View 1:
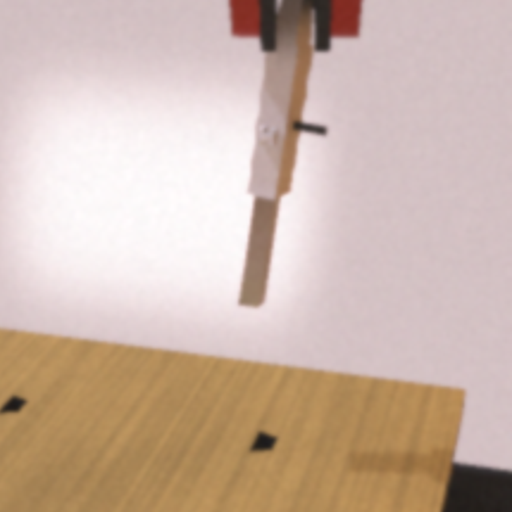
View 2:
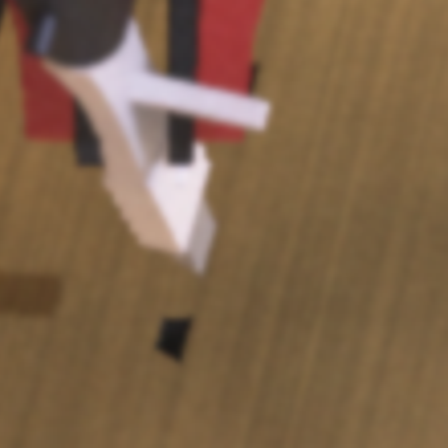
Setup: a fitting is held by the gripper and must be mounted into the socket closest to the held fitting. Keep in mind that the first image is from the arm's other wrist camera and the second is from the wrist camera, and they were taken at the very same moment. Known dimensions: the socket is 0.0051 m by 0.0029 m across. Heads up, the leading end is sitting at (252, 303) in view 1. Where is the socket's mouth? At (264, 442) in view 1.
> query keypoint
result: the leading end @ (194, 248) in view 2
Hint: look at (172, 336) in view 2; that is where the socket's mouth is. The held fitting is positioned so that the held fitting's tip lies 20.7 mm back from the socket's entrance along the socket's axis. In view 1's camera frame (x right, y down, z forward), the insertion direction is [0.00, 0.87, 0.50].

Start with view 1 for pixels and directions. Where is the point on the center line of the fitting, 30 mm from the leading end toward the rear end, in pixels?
(289, 56)
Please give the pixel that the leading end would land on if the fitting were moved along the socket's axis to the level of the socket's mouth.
(254, 441)
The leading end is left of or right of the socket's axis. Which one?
Left
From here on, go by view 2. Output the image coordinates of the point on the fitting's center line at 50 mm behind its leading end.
(93, 34)
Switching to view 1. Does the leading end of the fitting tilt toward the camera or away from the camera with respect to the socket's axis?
Toward
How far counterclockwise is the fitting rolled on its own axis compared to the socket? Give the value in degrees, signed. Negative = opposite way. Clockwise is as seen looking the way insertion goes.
-2.5
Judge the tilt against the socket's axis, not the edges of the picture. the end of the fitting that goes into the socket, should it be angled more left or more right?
right
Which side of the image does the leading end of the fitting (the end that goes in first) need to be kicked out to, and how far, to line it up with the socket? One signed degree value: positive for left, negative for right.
-9.0°
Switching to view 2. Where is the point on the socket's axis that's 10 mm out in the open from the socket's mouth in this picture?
(175, 295)
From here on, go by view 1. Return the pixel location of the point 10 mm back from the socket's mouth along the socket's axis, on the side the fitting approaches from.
(264, 378)
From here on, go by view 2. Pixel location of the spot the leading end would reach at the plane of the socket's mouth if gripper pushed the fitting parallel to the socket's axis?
(186, 340)
